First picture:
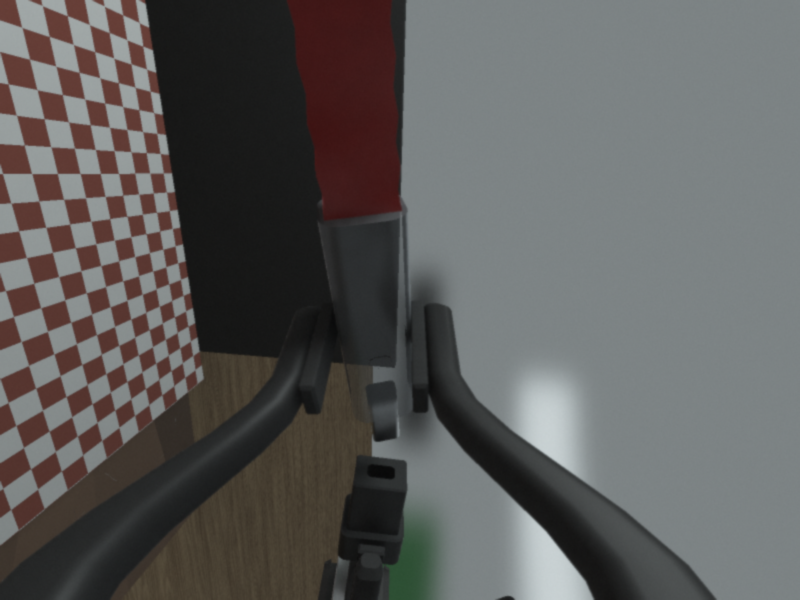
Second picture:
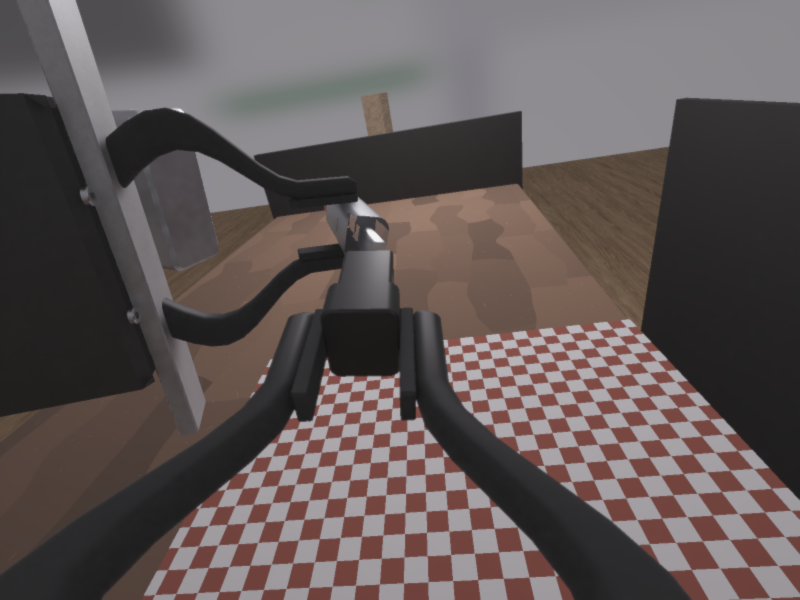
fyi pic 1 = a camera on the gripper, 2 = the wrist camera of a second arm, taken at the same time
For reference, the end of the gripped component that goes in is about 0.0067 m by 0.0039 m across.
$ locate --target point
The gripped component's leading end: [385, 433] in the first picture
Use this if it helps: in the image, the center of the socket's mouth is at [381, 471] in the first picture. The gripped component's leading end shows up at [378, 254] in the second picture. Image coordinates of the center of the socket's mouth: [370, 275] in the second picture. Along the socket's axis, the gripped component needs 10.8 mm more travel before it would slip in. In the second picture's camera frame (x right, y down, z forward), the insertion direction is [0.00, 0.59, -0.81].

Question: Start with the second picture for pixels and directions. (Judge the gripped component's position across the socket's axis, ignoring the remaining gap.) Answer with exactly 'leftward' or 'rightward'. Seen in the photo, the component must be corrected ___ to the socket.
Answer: leftward
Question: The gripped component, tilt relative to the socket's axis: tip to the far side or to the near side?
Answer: near side
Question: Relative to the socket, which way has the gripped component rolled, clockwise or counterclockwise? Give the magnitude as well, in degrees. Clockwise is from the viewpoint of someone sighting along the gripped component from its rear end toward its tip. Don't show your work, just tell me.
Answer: 12° counterclockwise
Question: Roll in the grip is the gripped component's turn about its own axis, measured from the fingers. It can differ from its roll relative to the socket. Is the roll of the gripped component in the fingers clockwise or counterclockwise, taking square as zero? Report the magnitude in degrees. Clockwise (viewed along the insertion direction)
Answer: 12° counterclockwise
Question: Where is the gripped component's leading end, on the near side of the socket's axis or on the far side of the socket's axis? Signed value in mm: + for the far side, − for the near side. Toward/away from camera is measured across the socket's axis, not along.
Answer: 0.2
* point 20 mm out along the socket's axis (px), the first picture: [392, 406]
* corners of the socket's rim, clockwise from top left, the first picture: [367, 463], [395, 466], [395, 480], [366, 476]
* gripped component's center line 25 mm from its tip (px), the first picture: [378, 363]
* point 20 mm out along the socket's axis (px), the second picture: [375, 236]
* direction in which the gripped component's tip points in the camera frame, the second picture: [0.28, 0.39, -0.88]
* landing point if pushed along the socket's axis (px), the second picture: [376, 277]
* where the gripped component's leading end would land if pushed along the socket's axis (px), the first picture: [379, 468]
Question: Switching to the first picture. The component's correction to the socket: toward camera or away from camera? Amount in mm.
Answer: Toward camera, 1.1 mm.
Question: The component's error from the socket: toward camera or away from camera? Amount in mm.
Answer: Away from camera, 1.1 mm.
